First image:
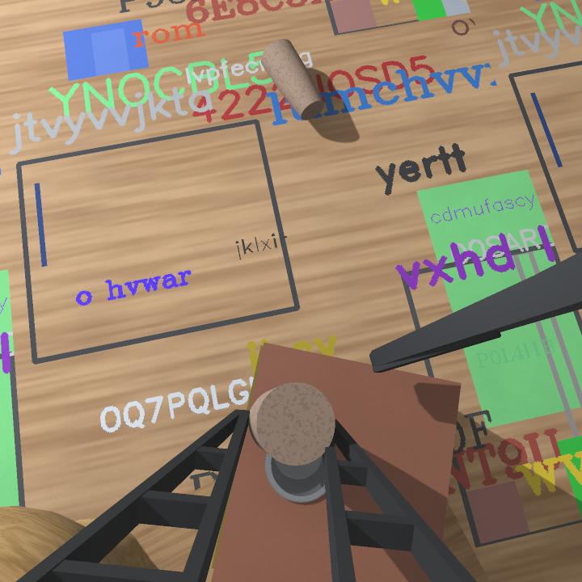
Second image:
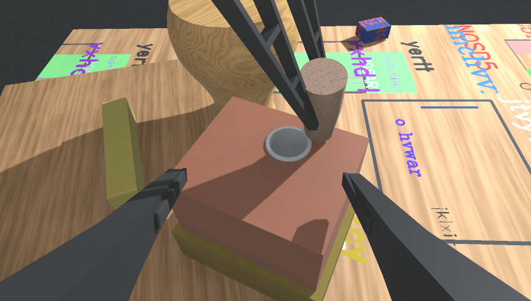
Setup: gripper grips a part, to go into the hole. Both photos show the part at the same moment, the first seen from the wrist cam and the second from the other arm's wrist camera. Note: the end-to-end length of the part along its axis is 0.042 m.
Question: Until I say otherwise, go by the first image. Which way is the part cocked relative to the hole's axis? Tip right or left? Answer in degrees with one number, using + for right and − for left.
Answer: -11

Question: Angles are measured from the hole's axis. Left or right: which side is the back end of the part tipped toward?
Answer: Right

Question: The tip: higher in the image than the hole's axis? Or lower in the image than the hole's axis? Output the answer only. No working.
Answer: Higher

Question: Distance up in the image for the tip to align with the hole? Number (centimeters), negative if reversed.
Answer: -1.4

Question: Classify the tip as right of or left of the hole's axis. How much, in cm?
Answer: 1.1 cm left

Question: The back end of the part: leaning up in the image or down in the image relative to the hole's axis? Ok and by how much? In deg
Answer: 0°
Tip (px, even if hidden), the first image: (269, 419)
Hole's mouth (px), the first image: (301, 463)
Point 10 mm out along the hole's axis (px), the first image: (302, 467)
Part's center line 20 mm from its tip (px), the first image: (280, 421)
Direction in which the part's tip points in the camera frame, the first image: [-0.20, 0.23, 0.95]
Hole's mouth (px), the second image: (288, 142)
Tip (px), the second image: (318, 130)
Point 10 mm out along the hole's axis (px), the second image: (288, 129)
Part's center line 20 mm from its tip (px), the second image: (320, 107)
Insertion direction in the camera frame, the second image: [0.04, 0.64, 0.77]
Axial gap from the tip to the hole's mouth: 0.2 cm
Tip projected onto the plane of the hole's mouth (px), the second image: (318, 132)
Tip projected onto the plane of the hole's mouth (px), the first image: (269, 419)

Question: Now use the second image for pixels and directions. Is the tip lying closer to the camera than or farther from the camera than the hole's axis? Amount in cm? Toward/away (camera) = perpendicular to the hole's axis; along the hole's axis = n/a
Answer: 0.9 cm farther

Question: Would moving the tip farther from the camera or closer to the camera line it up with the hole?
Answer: Closer

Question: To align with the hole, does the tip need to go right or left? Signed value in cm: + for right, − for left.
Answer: -1.5
